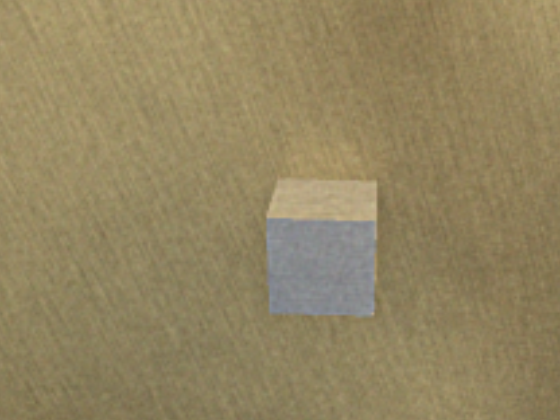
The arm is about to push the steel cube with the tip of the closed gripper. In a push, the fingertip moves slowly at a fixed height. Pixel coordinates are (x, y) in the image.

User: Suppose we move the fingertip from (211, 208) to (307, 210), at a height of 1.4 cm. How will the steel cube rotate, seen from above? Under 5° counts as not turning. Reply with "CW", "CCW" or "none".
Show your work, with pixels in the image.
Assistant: In the image, it goes mostly right.
The center of mass is at (324, 245).
The push's line passes above the center of mass.
Pushing right, above the center of mass, turns it clockwise.
Answer: CW
